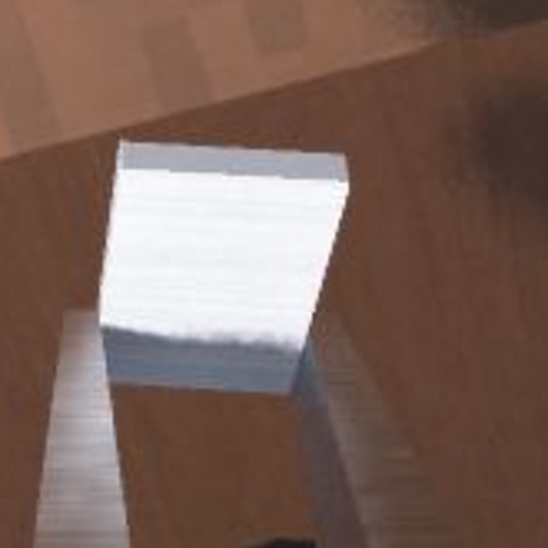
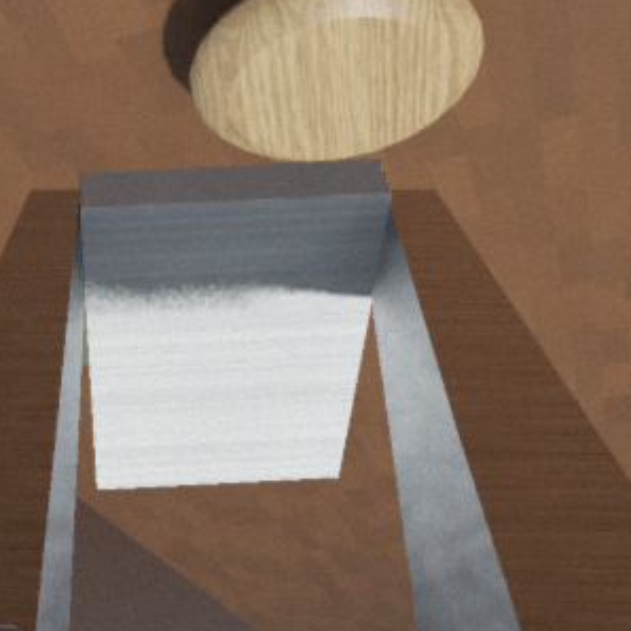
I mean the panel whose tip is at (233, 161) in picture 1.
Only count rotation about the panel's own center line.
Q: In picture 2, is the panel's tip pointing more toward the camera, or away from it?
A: Away
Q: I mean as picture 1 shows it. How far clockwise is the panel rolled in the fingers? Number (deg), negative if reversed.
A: 4
